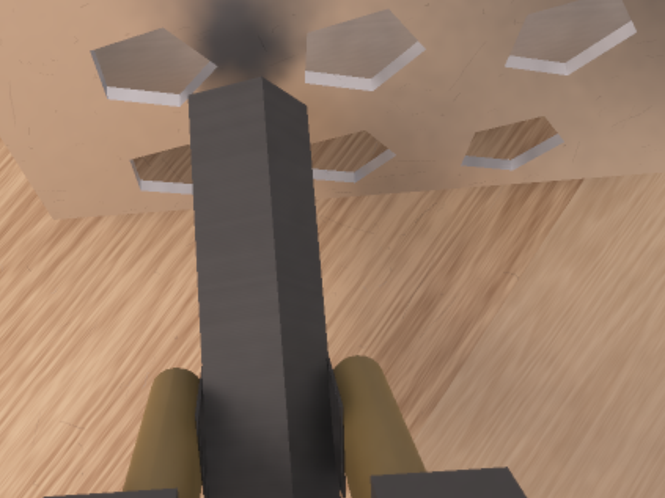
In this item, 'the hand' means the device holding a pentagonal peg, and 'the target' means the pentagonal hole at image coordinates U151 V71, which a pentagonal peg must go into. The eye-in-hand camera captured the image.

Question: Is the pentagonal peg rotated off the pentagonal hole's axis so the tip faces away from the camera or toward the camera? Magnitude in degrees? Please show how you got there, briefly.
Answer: If it were straight, the pentagonal peg would be seen about 56° from end-on
It's seen about 62° from end-on
Its tail end leans 62 - 56 = 6° away from the camera, so its tip points toward the camera
Answer: Toward, 6 degrees
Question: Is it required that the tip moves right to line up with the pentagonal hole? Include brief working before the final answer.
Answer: Tip at (243, 110), pentagonal hole at (151, 71)
Gap along the axis ≈ 8.0 mm
Pushed straight in, it lands at (241, 83)
Its miss has a component of 88.6 px right
Scale that way ≈ 3.95 px/mm
Offset = 88.6 / 3.95 = 22.4 mm
Answer: No
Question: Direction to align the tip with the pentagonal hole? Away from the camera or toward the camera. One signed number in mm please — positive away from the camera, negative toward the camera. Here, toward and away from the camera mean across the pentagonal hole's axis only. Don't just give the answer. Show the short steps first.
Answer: Tip at (243, 110), pentagonal hole at (151, 71)
Gap along the axis ≈ 8.0 mm
Pushed straight in, it lands at (241, 83)
Its miss has a component of 15.2 px away from the camera
Scale that way ≈ 2.46 px/mm
Offset = 15.2 / 2.46 = 6.2 mm
Answer: -6.2
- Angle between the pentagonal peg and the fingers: 58 degrees
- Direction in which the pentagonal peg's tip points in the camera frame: [-0.06, -0.98, 0.21]
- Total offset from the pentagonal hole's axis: 23.3 mm
